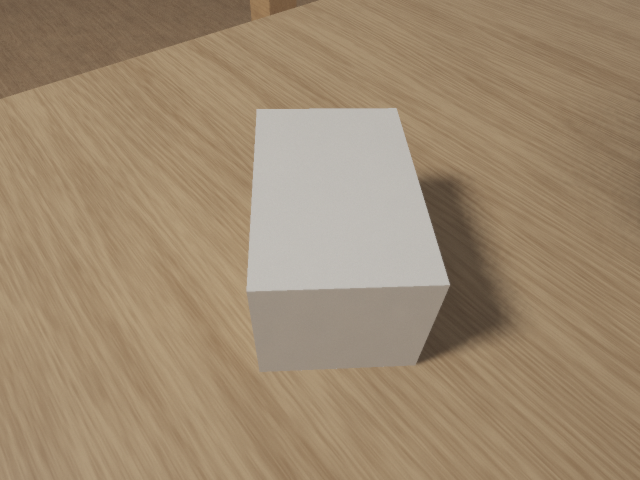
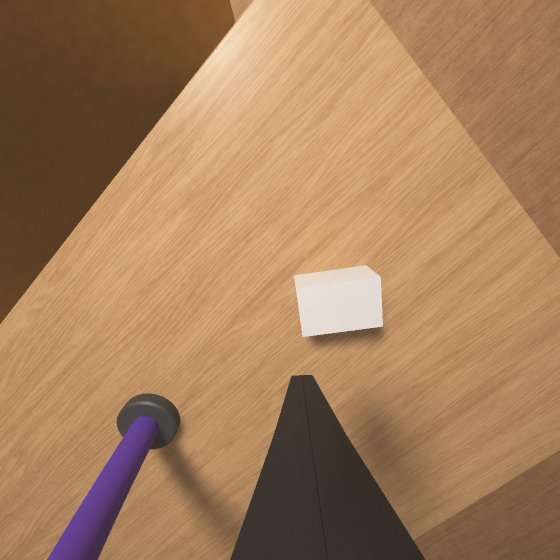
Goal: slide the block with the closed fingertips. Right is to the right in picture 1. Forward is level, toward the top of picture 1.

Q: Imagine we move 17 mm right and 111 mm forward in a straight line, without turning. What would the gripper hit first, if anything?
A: Nothing
